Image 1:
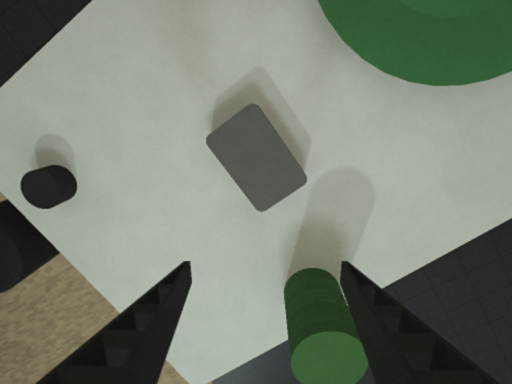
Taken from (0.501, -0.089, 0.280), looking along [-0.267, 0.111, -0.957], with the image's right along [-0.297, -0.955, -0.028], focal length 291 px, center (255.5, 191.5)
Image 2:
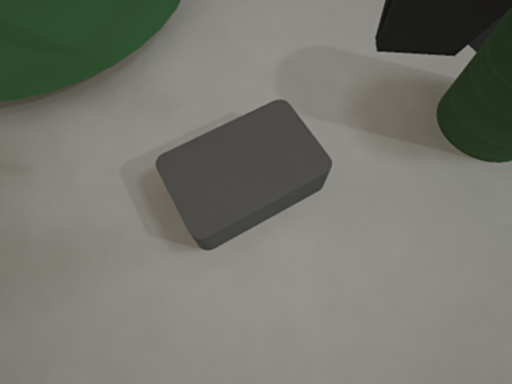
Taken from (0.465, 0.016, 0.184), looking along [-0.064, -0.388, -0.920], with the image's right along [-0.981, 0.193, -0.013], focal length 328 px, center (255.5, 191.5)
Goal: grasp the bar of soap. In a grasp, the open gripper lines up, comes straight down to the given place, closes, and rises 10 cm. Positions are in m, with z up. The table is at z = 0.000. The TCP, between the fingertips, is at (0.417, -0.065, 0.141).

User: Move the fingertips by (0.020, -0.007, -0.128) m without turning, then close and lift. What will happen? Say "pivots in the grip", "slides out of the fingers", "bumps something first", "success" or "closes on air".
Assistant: success

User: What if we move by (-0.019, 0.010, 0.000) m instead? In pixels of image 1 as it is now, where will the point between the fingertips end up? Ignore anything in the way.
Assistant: (258, 304)

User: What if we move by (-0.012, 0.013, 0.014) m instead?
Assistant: (247, 312)

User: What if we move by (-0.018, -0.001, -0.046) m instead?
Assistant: (274, 257)

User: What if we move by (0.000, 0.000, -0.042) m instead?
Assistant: (265, 237)
